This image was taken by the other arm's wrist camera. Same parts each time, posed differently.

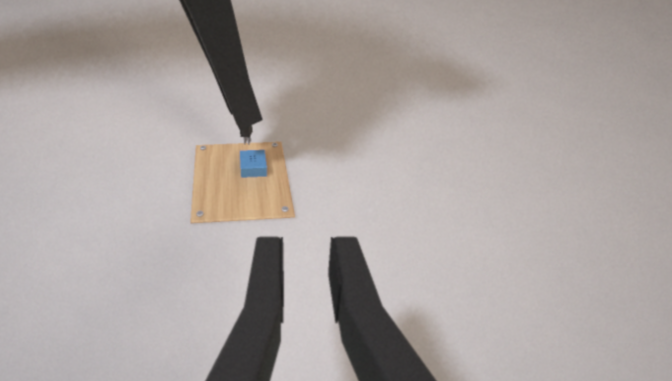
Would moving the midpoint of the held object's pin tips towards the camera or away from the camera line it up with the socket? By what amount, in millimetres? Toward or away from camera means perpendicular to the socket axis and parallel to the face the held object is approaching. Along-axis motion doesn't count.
1.6 mm towards

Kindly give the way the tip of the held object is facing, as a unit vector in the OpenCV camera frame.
[0.06, 0.83, 0.55]

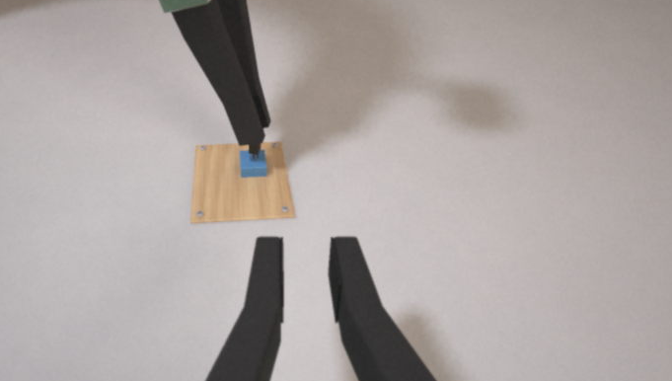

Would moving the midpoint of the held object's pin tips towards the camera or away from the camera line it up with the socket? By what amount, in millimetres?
0.5 mm away

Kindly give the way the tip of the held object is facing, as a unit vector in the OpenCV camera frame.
[-0.02, 0.76, 0.65]

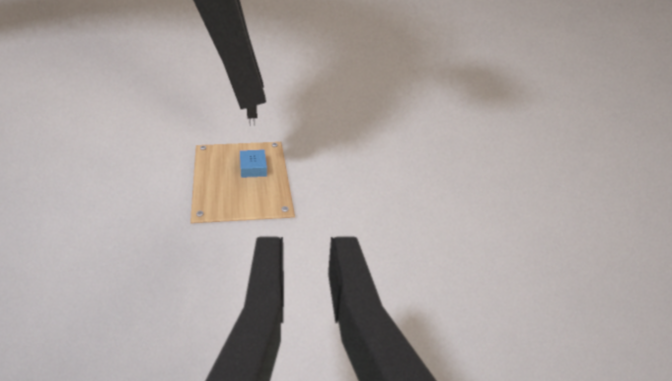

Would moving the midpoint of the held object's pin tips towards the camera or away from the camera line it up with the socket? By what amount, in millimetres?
0.0 mm

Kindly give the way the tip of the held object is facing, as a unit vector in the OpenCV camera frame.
[-0.02, 0.73, 0.68]

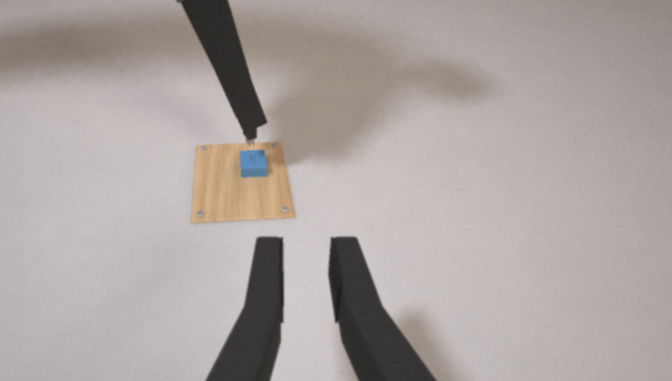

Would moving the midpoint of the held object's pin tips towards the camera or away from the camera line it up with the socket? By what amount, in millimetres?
0.8 mm away

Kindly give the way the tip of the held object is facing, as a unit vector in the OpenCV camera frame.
[-0.02, 0.76, 0.65]

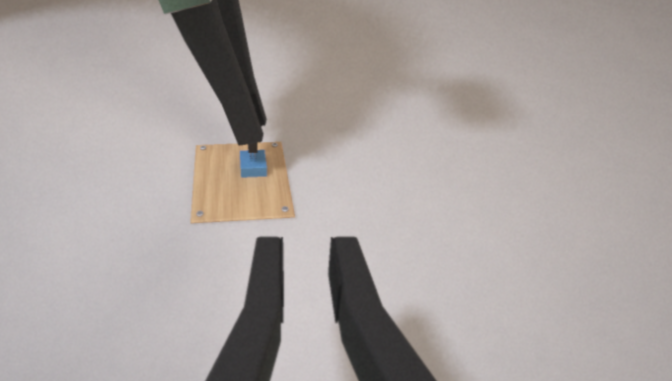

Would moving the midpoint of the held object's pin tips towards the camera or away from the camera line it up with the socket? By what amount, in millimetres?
0.0 mm

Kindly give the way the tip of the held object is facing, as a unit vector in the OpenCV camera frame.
[-0.02, 0.73, 0.68]

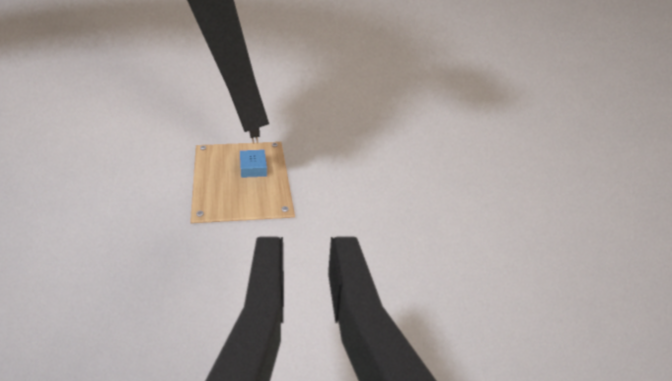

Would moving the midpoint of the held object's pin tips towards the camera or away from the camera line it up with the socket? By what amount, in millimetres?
1.4 mm away

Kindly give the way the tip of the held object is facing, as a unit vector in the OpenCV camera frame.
[0.02, 0.66, 0.75]
